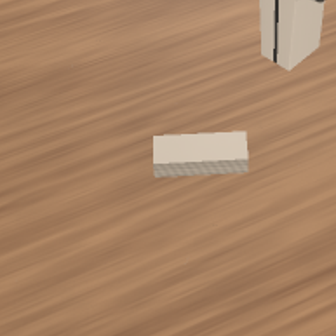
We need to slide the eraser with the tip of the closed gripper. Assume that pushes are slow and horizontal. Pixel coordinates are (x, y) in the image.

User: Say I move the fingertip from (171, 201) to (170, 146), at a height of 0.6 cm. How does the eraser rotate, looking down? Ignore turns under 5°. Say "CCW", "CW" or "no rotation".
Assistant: CW
